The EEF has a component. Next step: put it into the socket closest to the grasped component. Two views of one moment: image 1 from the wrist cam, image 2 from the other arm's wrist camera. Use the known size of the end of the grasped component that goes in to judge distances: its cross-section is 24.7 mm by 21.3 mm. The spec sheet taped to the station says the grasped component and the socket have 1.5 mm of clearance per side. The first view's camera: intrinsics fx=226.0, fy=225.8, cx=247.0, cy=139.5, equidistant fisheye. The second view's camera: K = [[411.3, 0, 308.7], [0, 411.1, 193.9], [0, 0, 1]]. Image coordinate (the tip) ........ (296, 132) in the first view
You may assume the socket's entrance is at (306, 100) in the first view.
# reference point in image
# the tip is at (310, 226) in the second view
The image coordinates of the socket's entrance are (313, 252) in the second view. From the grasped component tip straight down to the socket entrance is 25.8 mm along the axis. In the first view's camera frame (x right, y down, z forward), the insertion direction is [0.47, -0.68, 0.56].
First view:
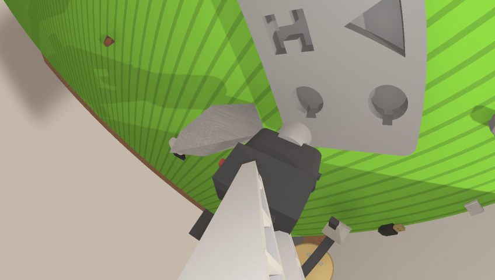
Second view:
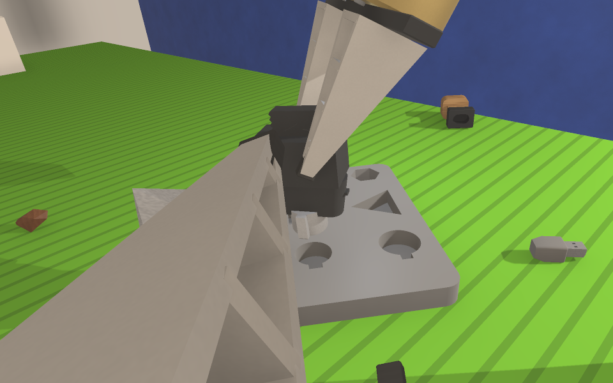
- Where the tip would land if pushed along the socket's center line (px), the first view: (308, 109)
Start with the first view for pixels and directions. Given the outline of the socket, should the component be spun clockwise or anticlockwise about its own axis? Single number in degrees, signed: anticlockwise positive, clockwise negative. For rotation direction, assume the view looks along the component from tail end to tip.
22.8
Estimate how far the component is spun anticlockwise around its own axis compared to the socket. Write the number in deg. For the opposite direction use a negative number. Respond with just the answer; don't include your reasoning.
-22.8
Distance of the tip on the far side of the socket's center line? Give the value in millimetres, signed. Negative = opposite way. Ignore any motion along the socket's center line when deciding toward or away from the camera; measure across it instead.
6.6
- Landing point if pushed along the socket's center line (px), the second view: (313, 260)
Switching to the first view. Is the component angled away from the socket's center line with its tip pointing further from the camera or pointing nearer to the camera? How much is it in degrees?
1.0° nearer
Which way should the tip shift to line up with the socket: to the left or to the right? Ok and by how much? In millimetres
3.6 mm left
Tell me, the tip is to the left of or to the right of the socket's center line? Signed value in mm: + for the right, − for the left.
3.6
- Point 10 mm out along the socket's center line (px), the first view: (302, 109)
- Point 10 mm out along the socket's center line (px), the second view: (312, 240)
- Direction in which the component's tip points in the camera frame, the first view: [0.50, -0.68, 0.54]
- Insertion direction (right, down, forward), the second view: [0.08, 0.87, 0.48]
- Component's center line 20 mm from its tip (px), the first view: (284, 154)
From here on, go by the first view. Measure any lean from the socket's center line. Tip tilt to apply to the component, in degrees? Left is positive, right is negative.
+1.7°
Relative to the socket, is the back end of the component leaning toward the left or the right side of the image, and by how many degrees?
Toward the left side, 1.7 degrees
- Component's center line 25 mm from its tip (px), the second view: (305, 189)
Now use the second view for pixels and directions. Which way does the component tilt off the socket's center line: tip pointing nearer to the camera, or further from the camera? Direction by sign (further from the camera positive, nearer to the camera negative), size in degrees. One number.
0.0
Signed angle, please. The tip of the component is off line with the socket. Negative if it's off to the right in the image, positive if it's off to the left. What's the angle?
-1.9°
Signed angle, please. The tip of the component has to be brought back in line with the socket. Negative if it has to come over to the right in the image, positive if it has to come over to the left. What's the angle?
1.9°
